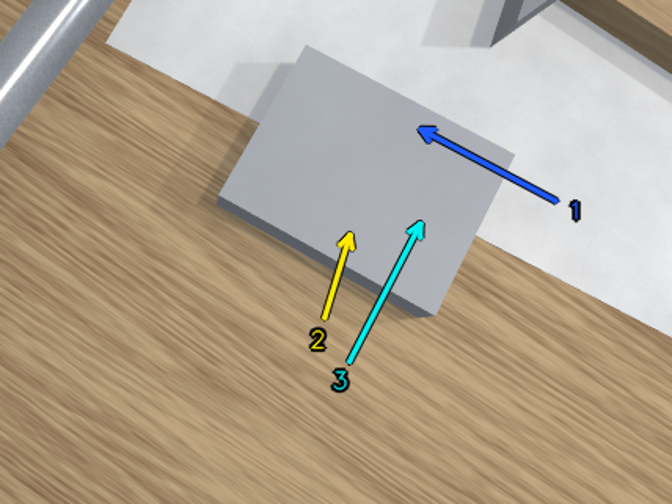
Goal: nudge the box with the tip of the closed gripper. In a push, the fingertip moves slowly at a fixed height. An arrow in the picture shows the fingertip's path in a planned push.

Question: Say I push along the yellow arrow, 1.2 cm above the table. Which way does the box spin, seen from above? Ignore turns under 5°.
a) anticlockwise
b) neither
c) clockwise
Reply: b
